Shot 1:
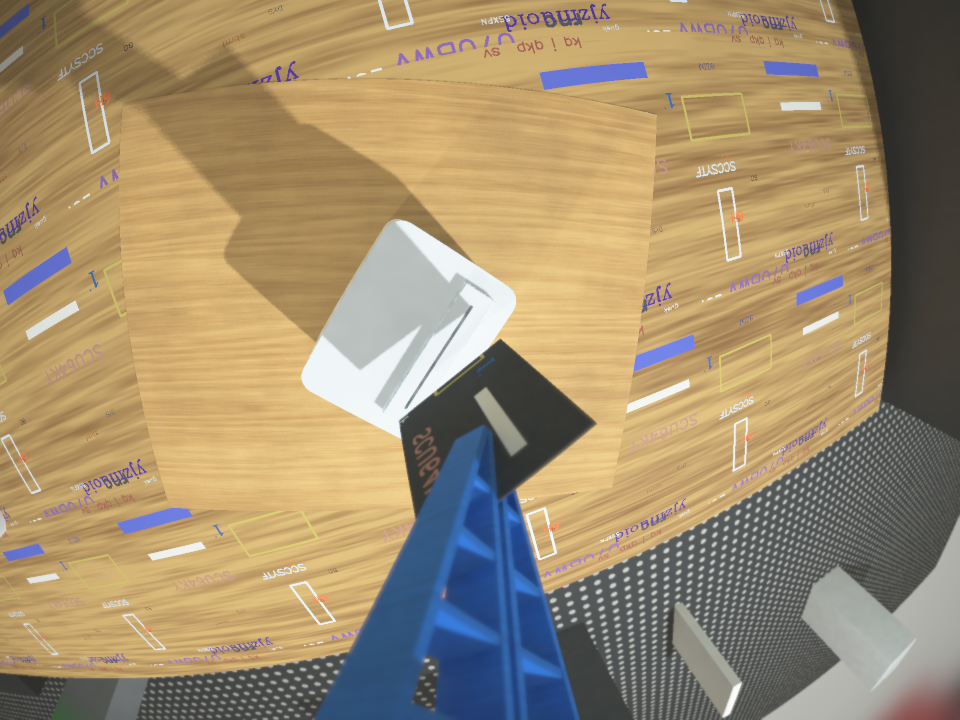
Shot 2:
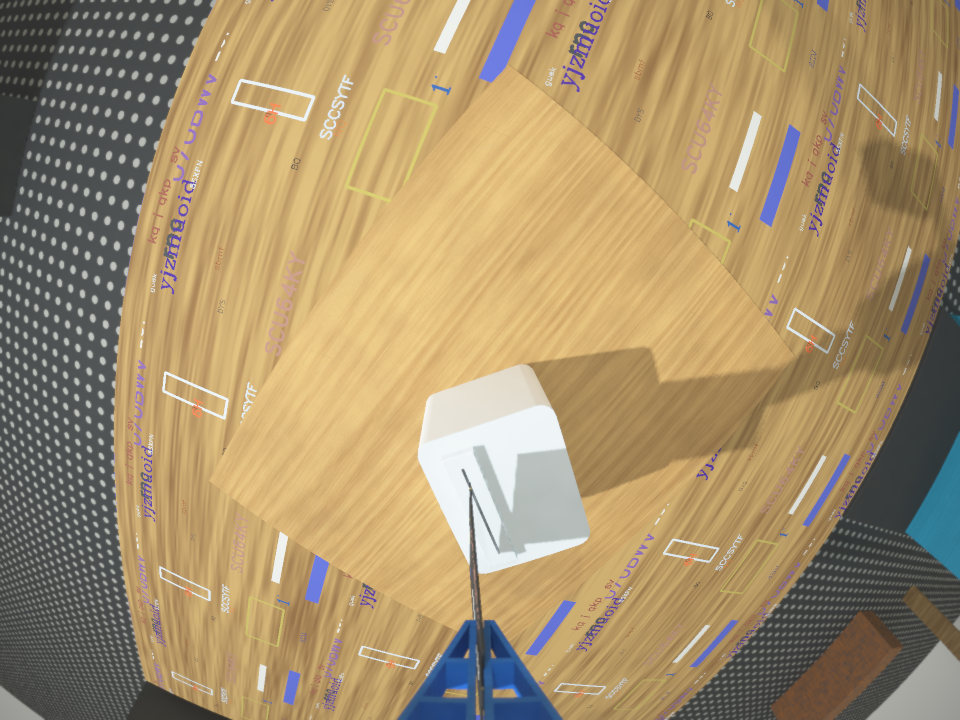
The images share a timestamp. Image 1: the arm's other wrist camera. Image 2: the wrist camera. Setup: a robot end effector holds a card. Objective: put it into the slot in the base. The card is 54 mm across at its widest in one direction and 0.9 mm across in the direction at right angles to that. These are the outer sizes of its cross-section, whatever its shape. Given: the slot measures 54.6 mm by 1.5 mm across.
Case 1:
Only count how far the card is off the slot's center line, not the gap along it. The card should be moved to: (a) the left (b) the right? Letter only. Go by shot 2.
b
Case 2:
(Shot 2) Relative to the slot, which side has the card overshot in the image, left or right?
Left
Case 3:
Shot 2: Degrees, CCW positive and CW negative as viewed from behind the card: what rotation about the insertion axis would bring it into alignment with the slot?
19°
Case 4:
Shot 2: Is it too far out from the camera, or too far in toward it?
Too far in toward the camera, 0.9 mm.
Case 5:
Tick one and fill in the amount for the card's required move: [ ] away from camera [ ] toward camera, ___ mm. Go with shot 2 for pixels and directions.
Away from camera, 0.9 mm
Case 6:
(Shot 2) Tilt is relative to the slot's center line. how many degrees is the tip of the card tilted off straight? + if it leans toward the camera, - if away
+2°
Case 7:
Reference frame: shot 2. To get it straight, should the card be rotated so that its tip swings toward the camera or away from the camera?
Away from the camera
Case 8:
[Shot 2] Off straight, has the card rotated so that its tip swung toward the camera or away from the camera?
Toward the camera
